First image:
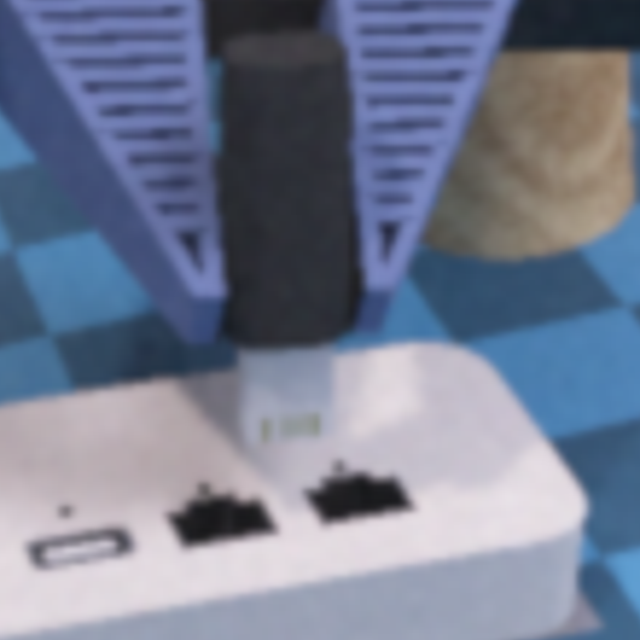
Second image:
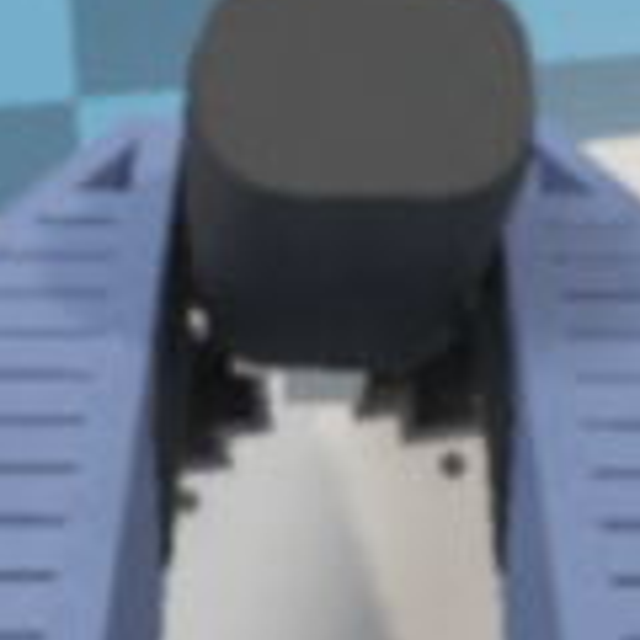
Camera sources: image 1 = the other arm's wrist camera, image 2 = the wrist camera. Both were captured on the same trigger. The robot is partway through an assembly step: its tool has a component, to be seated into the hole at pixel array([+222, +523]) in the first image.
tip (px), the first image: (287, 429)
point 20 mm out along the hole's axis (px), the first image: (223, 397)
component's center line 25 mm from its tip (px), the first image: (285, 260)
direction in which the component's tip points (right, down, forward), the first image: [-0.08, 0.81, 0.58]
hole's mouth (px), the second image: (434, 351)
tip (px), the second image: (319, 325)
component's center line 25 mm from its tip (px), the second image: (336, 236)
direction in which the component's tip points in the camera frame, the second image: [-0.04, 0.43, 0.90]
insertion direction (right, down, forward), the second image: [-0.01, 0.47, 0.88]
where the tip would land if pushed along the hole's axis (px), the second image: (318, 370)
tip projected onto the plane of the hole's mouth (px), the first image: (284, 511)
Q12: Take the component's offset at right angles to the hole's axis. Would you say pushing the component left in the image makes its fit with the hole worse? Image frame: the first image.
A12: No
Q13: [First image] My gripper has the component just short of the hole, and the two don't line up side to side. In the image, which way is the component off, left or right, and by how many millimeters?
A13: Right, 8.4 mm
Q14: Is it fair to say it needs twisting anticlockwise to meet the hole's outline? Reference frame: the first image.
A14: Yes
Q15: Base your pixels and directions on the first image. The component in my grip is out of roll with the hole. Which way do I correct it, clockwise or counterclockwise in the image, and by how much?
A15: Counterclockwise, by 8°.
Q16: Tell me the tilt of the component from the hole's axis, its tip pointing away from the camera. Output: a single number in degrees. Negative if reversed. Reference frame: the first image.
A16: -2
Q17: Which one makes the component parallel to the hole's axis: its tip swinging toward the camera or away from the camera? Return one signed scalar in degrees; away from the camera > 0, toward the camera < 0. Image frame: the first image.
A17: 2
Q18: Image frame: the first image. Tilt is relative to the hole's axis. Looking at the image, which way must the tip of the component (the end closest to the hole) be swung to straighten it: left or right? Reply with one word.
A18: left
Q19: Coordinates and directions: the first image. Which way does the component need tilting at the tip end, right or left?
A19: Left
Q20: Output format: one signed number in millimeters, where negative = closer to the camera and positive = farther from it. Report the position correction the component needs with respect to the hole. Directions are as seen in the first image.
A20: -3.0
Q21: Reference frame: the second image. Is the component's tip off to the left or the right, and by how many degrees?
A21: The left, 2°
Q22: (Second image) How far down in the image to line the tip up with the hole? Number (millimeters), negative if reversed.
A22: -1.4
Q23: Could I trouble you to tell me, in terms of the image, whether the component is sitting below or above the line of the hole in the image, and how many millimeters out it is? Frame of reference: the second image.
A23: Below, 1.4 mm
